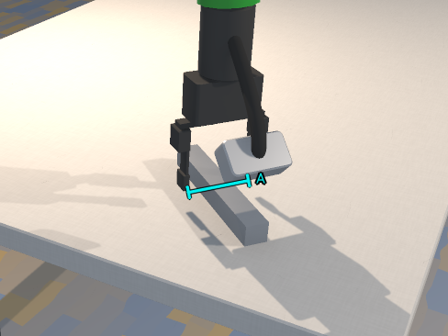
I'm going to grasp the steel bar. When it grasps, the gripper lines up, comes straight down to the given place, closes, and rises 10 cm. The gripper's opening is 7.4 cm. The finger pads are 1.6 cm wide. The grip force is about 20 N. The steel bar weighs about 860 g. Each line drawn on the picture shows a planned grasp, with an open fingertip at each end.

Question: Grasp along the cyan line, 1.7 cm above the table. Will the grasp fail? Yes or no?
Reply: No
